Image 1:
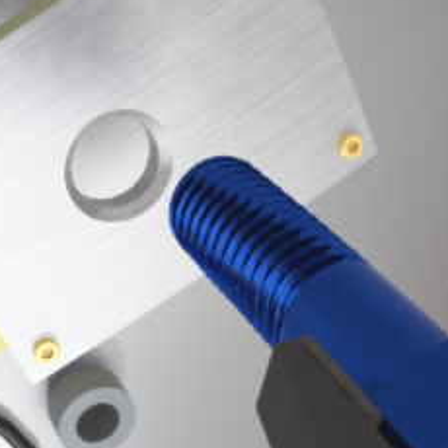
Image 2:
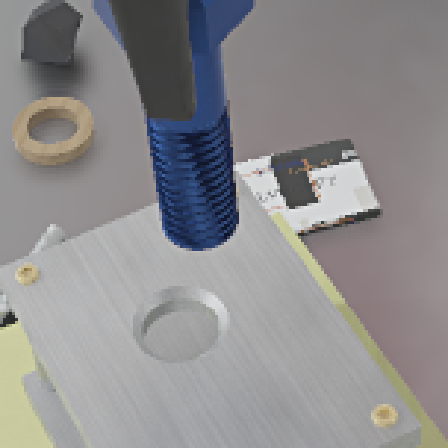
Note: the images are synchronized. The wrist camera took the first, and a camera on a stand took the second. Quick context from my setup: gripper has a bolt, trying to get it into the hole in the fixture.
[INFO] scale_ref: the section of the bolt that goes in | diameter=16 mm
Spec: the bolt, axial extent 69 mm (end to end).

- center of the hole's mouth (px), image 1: (120, 166)
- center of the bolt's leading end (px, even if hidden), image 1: (214, 204)
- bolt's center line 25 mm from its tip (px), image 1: (299, 285)
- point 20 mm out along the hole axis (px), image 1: (165, 210)
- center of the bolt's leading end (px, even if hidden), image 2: (200, 222)
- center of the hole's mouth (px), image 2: (180, 323)
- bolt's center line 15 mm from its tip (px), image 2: (194, 171)
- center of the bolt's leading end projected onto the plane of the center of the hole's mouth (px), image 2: (210, 327)
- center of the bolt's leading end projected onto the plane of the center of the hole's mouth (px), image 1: (127, 130)
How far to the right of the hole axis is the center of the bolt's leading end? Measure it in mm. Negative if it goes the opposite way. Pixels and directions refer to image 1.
0.3
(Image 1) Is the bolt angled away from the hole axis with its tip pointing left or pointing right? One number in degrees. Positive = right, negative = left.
0
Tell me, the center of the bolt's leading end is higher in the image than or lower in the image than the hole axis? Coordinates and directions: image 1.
higher
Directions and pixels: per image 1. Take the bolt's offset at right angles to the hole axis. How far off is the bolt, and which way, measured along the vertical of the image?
6.7 mm toward the top
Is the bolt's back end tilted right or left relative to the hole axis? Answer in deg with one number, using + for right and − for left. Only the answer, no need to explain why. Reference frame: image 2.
-1
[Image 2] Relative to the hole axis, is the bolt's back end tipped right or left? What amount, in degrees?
1 degree left
